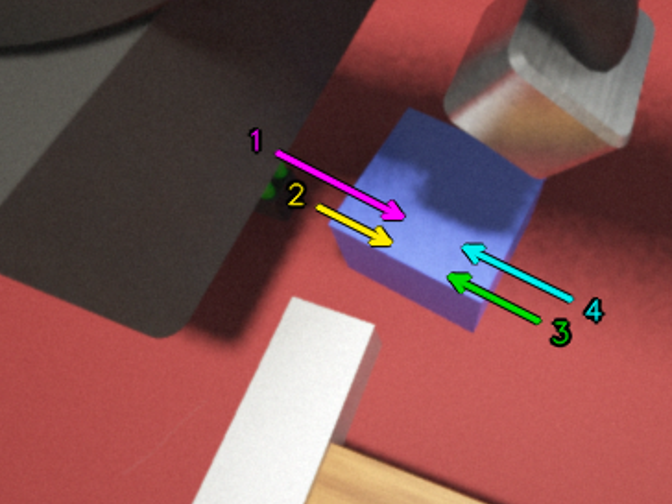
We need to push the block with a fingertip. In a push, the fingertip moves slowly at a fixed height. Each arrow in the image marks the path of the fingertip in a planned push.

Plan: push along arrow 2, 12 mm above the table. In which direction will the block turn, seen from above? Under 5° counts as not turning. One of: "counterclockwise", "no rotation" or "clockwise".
counterclockwise
